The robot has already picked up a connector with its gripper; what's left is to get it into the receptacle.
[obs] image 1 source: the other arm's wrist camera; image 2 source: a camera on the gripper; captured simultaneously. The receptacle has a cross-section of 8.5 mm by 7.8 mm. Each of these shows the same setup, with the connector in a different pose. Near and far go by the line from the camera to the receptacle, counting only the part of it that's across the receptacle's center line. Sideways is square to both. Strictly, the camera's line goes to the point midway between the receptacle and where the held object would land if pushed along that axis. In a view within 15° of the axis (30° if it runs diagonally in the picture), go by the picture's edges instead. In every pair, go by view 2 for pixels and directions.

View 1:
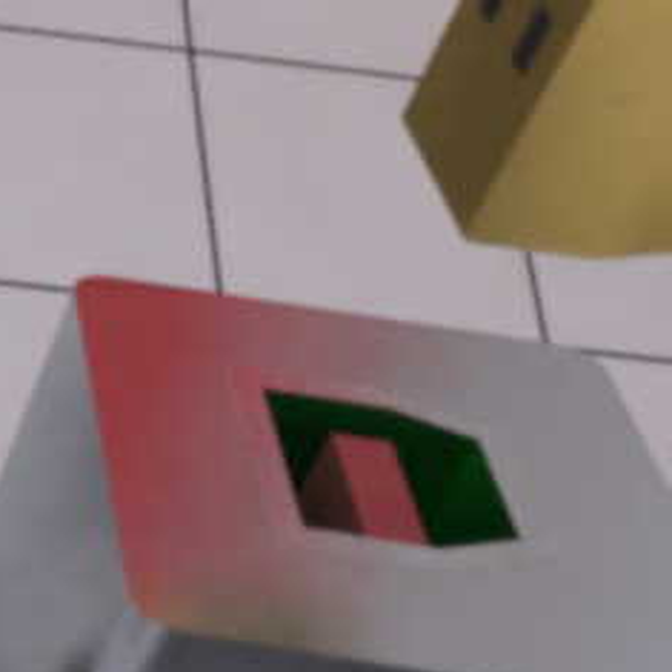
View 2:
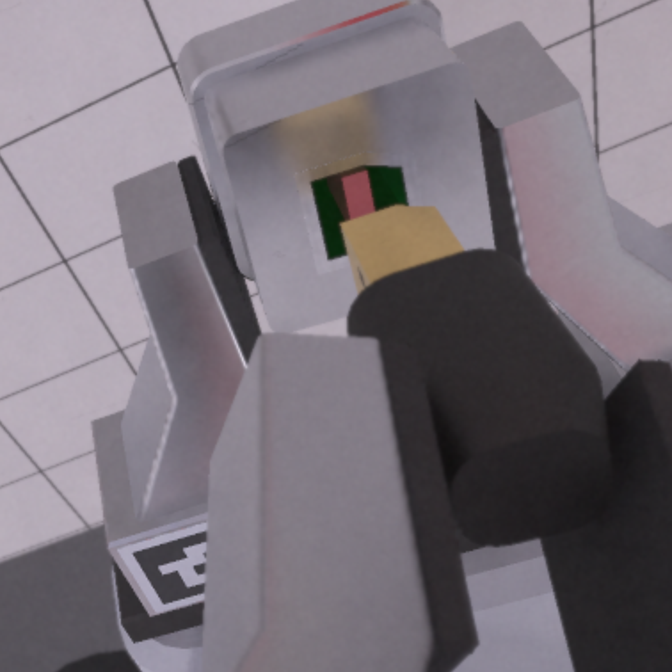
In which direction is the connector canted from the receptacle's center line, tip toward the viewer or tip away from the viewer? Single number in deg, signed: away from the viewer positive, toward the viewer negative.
0
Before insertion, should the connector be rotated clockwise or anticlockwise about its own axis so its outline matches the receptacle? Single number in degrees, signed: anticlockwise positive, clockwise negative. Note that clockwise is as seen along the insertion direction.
-1
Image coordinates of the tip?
(394, 248)
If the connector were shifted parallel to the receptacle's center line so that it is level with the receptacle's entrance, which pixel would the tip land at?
(363, 194)

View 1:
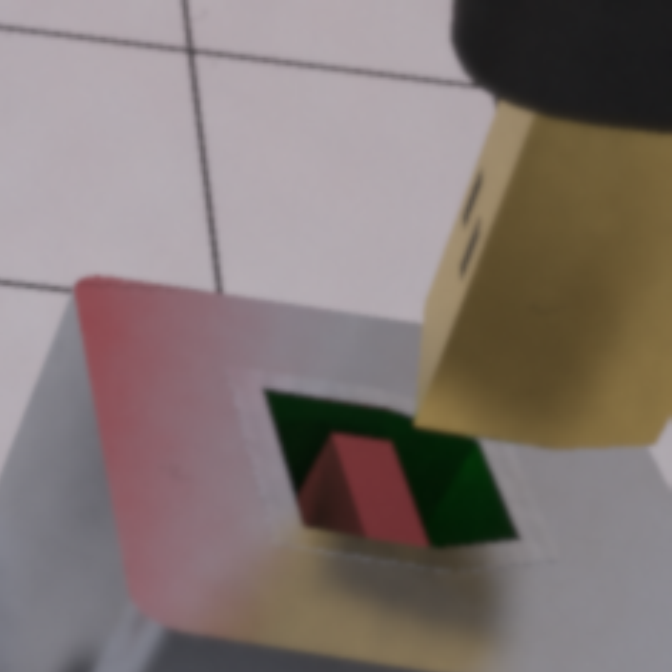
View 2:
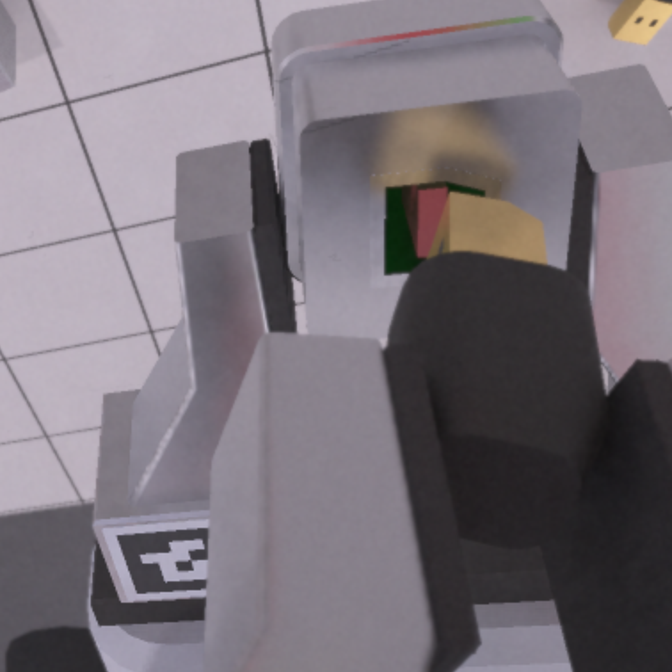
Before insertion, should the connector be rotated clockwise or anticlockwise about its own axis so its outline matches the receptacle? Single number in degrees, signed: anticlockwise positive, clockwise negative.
14
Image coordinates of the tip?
(482, 242)
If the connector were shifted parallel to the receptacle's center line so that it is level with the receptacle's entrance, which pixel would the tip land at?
(473, 219)

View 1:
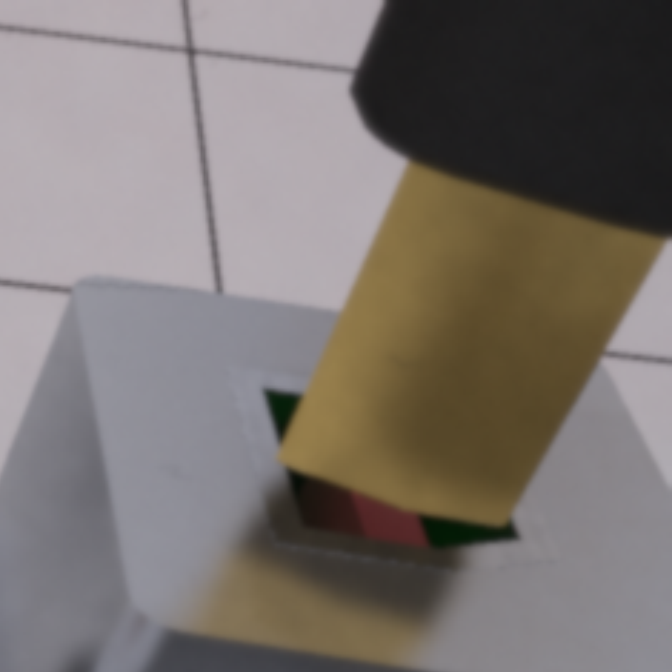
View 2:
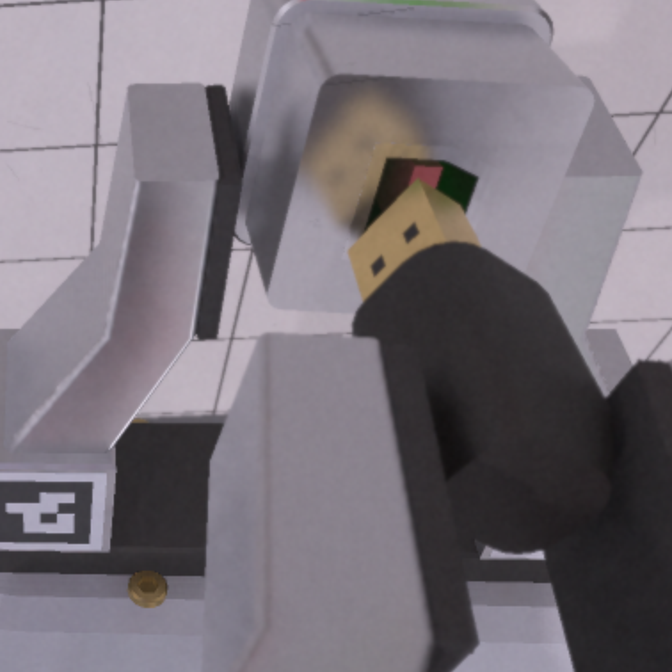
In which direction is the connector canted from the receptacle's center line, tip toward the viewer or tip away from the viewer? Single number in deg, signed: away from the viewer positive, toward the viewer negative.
2
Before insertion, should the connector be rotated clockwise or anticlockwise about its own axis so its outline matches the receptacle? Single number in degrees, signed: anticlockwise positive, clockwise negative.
28
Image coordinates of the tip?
(415, 235)
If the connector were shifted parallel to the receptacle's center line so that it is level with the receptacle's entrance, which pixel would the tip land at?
(408, 222)
